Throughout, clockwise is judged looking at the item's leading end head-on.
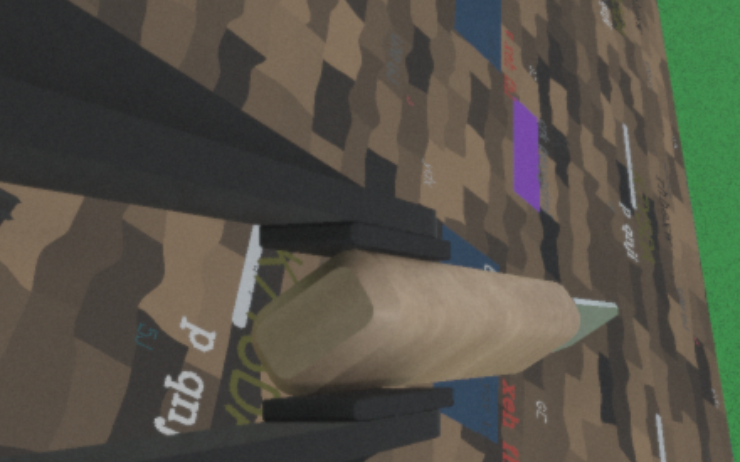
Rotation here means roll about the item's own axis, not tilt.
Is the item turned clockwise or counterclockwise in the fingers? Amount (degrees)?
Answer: Clockwise, 31.4°
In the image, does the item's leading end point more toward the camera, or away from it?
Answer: Away
